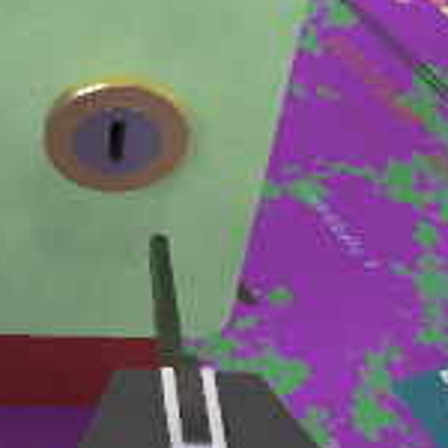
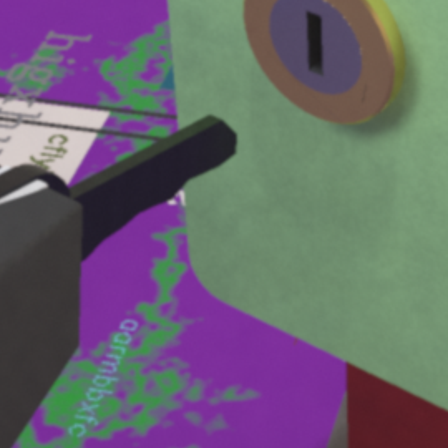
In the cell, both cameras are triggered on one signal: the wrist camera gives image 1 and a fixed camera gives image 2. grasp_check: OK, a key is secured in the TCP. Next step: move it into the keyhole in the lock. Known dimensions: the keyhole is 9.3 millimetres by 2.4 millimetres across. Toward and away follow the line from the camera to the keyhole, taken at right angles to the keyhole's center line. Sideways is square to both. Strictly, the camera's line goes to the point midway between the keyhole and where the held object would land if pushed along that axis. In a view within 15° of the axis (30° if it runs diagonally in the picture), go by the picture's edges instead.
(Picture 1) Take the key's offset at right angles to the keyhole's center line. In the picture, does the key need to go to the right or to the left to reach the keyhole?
It needs to go to the left.
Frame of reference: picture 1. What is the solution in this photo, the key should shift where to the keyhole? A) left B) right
A
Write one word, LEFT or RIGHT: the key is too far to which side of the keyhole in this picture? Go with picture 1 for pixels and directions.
RIGHT
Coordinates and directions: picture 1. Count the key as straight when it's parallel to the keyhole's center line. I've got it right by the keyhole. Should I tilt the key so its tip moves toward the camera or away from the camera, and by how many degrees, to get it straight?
Tip toward the camera, 9°
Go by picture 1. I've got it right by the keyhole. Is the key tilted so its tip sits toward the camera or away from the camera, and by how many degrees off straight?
Tip away from the camera, 9°
